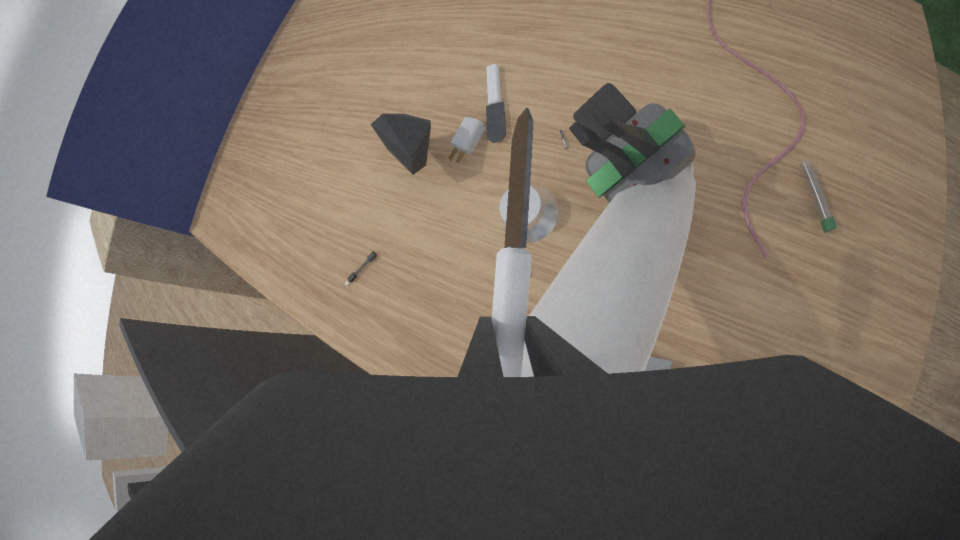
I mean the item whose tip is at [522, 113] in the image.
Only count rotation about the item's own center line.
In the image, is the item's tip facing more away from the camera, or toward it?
away
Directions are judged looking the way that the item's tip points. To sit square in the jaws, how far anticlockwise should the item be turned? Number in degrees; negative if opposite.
+10
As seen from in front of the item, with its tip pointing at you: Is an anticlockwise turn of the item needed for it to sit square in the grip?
no
